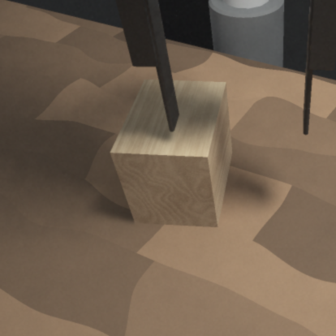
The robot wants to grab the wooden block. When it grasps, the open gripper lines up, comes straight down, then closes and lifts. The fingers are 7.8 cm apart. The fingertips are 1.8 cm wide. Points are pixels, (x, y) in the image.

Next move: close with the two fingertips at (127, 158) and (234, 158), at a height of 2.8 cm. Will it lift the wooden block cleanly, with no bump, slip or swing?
Yes
